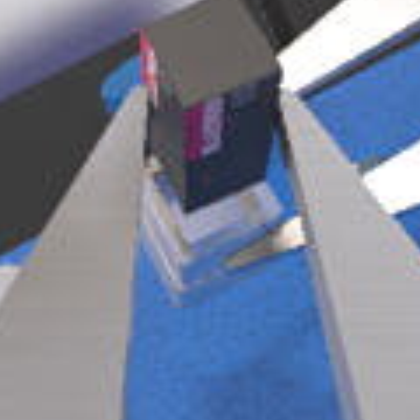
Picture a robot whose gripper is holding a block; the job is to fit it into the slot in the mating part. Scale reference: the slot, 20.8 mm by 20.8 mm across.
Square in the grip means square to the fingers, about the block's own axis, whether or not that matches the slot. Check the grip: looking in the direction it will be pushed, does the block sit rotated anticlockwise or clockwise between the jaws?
It sits rotated anticlockwise between the jaws.
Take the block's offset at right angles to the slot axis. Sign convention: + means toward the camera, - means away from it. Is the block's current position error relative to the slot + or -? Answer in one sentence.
The error is +.
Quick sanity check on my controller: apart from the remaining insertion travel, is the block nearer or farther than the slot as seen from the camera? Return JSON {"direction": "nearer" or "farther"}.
{"direction": "nearer"}
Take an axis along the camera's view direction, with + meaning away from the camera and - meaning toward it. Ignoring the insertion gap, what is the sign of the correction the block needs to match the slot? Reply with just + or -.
+
